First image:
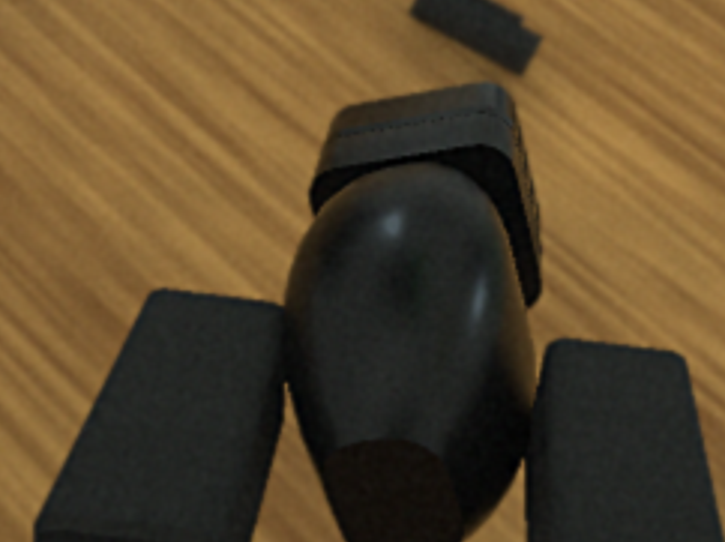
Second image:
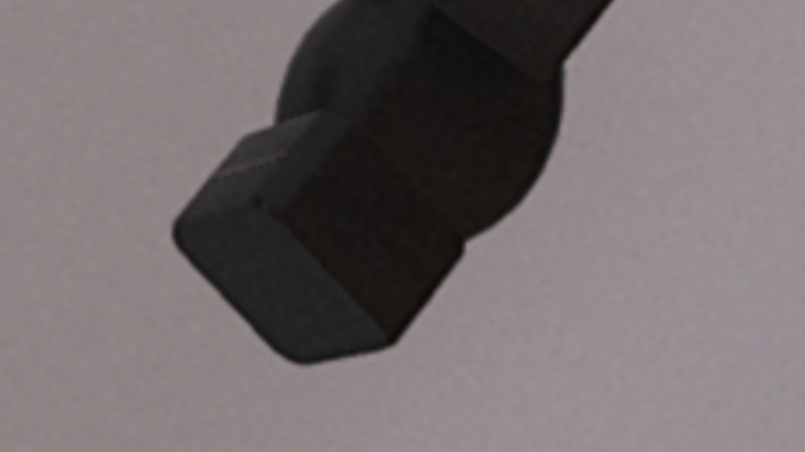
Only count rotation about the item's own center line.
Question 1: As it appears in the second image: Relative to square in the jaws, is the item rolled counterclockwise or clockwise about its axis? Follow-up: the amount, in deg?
clockwise, 20°
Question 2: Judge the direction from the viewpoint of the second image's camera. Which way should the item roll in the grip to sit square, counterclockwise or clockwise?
counterclockwise
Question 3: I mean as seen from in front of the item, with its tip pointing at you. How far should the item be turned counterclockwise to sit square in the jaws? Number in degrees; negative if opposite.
+20
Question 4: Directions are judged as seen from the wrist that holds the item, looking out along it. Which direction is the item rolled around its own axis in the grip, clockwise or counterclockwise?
counterclockwise
